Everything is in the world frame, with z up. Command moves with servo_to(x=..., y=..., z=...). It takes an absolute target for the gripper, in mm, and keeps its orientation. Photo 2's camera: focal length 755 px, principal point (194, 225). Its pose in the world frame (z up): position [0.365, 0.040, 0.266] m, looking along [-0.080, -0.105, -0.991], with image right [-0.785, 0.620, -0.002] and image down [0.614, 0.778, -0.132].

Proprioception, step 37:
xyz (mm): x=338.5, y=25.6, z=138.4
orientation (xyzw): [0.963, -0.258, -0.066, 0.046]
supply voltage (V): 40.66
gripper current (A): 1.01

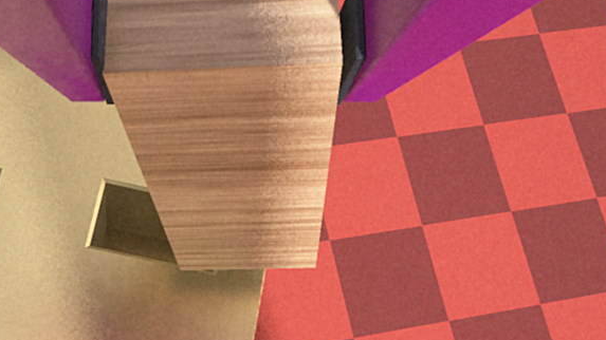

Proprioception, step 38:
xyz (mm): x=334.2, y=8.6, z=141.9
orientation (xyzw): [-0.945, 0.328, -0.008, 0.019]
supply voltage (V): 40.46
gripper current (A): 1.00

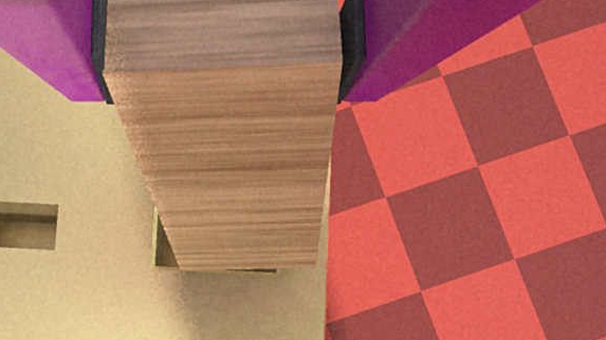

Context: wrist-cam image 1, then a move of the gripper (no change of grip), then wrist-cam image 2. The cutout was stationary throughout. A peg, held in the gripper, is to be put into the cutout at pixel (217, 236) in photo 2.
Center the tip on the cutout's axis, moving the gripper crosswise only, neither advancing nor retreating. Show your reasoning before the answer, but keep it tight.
Now at x=334.2, y=8.6, z=141.9
Move by x=4.5, y=-6.2, z=0.0
x: 334.2 + 4.5 = 338.7
y: 8.6 - 6.2 = 2.4
z: 141.9 + 0.0 = 141.9
Answer: servo_to(x=338.7, y=2.4, z=141.9)

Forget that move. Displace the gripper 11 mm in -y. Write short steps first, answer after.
Now at x=334.2, y=8.6, z=141.9
Move by x=0.0, y=-11.0, z=0.0
x: 334.2 + 0.0 = 334.2
y: 8.6 - 11.0 = -2.4
z: 141.9 + 0.0 = 141.9
Answer: servo_to(x=334.2, y=-2.4, z=141.9)

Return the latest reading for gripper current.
1.00 A

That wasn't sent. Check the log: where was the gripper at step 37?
x=338.5, y=25.6, z=138.4
